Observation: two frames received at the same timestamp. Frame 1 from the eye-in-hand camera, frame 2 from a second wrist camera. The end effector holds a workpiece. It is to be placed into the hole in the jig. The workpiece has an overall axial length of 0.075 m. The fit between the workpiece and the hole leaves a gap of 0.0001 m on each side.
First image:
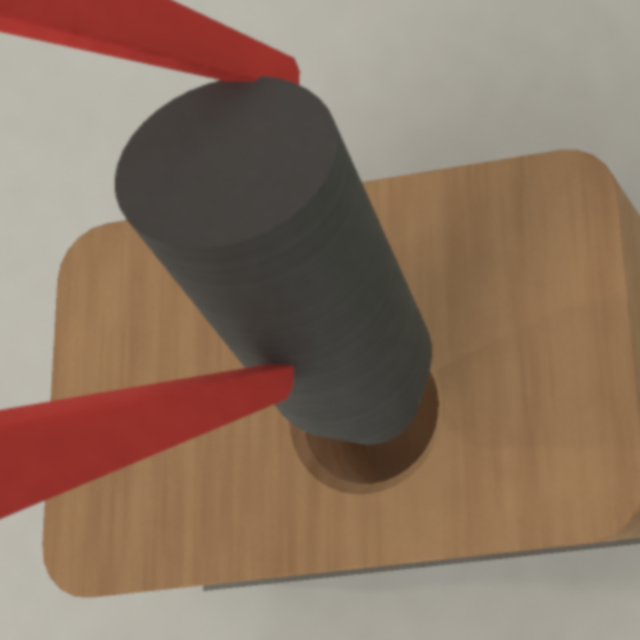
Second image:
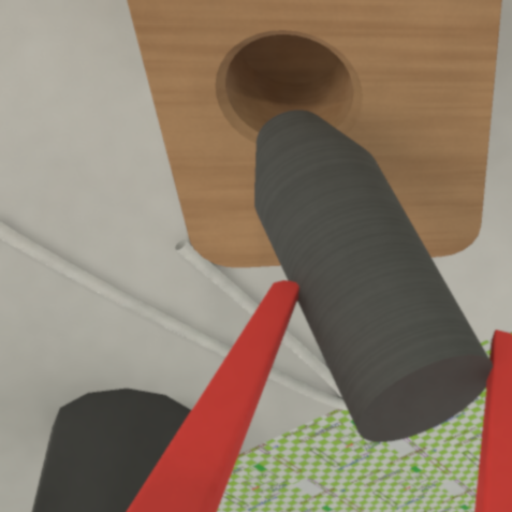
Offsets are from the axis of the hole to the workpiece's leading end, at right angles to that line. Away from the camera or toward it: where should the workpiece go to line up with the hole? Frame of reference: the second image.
Toward it

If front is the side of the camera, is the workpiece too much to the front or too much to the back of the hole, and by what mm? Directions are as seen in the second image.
Too much to the back, 6 mm.

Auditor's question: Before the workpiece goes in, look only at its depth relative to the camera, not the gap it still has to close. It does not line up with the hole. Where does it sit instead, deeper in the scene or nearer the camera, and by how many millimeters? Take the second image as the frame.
Deeper in the scene, 6 mm

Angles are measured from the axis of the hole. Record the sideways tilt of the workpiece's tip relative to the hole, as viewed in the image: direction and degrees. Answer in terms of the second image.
Left, 19.0°

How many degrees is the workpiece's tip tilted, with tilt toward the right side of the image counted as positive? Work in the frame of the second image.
-19.0°

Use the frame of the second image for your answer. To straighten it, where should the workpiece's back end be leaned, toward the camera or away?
It should be leaned toward the camera.

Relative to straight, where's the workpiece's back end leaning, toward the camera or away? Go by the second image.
It's leaning away from the camera.
